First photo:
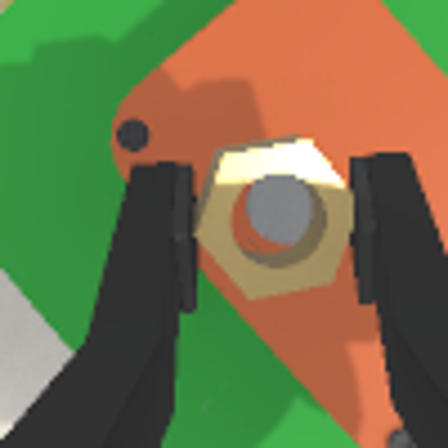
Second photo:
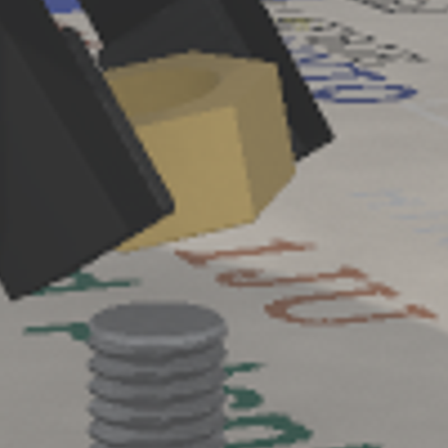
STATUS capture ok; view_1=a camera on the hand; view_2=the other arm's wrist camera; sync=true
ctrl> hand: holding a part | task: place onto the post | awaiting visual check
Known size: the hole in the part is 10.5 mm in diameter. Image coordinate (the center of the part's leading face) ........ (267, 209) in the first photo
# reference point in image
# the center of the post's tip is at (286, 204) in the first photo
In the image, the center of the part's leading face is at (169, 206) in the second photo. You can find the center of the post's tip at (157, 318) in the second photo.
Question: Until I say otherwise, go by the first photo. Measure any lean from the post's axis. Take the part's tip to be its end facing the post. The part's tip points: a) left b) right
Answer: a

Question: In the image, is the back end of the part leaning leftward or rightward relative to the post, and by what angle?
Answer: Rightward, 9°

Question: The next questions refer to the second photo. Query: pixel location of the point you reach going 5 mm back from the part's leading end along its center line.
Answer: (156, 139)

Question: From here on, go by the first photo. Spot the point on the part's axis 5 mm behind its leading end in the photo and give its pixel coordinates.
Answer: (273, 215)

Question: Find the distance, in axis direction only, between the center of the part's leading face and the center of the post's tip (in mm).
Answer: 8 mm

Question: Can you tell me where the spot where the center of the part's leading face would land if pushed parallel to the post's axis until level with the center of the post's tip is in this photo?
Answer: (267, 207)

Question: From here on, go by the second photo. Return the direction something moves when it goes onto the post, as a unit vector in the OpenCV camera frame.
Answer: [-0.02, 0.98, 0.21]

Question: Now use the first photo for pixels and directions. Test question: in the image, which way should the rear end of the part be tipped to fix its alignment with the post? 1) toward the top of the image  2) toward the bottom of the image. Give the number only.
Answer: 1

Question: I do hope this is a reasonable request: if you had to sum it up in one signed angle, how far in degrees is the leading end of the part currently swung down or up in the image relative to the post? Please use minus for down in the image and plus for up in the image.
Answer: +7°

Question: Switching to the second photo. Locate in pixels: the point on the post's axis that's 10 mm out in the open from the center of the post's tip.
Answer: (156, 179)

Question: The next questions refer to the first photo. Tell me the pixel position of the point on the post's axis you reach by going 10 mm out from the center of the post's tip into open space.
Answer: (287, 206)

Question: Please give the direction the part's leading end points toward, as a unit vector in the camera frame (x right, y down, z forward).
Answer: [-0.24, -0.12, 0.97]

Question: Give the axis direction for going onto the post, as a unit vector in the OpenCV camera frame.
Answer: [-0.08, 0.00, 1.00]

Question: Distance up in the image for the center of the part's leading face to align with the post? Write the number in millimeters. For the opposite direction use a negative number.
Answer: 0

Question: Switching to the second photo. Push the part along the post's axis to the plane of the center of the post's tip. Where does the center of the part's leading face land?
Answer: (169, 310)
